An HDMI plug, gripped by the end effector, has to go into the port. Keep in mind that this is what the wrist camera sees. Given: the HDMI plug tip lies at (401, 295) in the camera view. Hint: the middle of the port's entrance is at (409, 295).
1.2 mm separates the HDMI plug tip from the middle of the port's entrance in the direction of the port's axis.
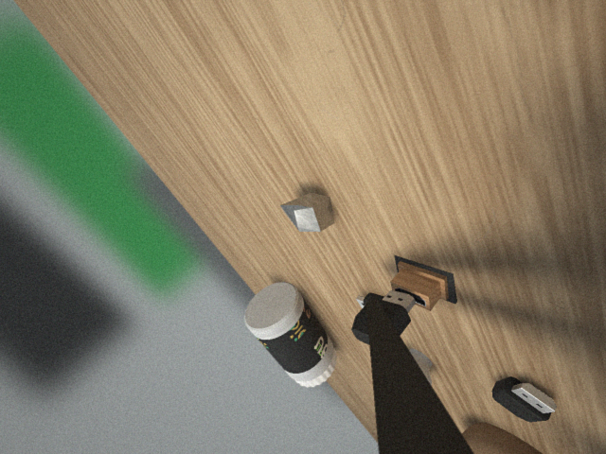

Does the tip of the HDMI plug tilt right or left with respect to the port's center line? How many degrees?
0°
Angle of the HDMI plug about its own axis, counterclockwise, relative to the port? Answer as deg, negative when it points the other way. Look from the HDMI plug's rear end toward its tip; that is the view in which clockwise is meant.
14
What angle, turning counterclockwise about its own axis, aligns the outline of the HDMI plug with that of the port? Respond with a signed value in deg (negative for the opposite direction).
-14
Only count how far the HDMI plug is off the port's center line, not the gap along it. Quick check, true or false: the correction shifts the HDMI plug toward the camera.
True
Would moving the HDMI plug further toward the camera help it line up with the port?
Yes
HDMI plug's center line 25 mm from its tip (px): (369, 334)
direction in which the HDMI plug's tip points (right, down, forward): [0.69, -0.55, 0.46]
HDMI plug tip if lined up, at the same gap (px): (408, 297)
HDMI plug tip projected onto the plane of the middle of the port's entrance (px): (402, 293)
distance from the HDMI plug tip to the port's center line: 3.6 mm
